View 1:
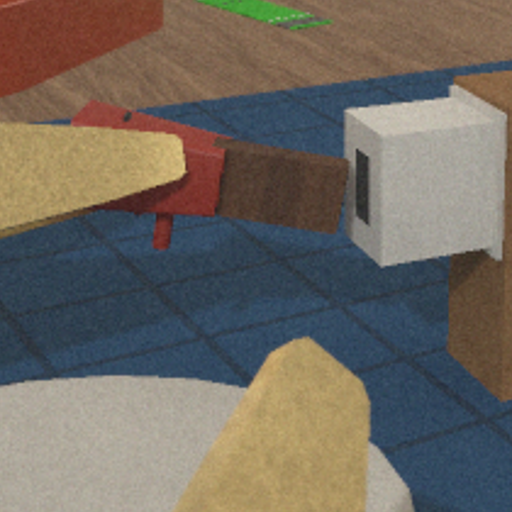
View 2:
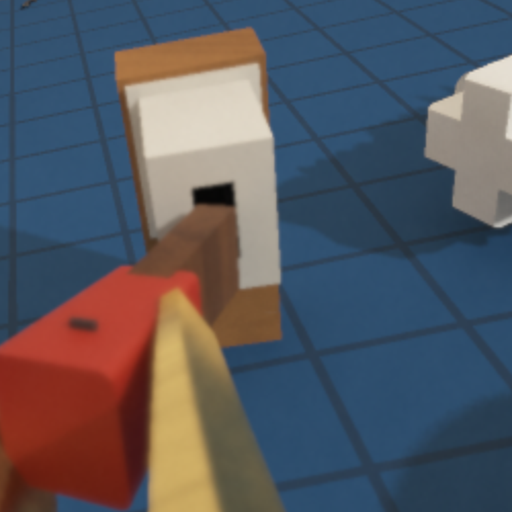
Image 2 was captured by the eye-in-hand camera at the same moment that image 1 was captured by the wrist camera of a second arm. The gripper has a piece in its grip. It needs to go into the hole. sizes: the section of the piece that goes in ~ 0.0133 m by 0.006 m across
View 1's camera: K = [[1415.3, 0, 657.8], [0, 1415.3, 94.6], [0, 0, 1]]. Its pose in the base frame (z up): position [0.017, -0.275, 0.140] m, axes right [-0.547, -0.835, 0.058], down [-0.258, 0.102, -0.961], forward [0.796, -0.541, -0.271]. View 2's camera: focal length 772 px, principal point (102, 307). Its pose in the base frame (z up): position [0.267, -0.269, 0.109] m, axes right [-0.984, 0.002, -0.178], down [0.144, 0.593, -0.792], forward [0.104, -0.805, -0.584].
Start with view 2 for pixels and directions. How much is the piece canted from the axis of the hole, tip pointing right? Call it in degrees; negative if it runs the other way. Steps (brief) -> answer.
Tip at (220, 245)
30 mm back along its center line: (135, 342)
If it were straight, that would be at (251, 376)
The difference has a component of 103.7 px left
At about 8.24 px/mm, that's 103.7 / 8.24 = 12.6 mm
Its back end leans asin(12.6 / 30) = 25° that way, so its tip points right
=> +25

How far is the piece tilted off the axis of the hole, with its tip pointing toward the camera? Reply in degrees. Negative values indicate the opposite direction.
-13

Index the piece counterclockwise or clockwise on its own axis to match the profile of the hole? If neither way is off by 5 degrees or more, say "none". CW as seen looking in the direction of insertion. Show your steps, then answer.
Across its tip, its midline runs from (202, 243) to (237, 246)
Matched to the hole, that would run from (202, 244) to (237, 246)
So it's rolled about 1° clockwise
=> none

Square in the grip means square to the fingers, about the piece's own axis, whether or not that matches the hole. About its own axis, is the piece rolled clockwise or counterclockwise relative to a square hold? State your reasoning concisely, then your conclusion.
Across its tip, its midline runs from (202, 243) to (237, 246)
Square in the fingers, that would run from (205, 252) to (235, 238)
So it's rolled about 29° clockwise
=> clockwise

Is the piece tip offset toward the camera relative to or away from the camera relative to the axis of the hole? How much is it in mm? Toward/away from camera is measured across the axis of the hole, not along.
away, 1.5 mm

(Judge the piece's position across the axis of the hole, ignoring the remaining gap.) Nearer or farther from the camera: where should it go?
nearer
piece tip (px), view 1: (343, 197)
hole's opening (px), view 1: (362, 187)
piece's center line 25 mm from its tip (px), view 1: (209, 174)
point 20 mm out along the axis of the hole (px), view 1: (259, 201)
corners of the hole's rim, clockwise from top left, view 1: (356, 147), (369, 157), (368, 226), (356, 215)
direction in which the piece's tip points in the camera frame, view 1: [0.97, 0.18, 0.17]
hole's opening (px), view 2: (216, 224)
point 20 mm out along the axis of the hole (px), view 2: (234, 299)
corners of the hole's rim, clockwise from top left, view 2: (190, 188), (234, 181), (240, 257), (200, 264)
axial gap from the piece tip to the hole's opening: 3.8 mm
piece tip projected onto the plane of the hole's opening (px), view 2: (217, 232)
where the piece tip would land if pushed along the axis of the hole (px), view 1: (362, 194)
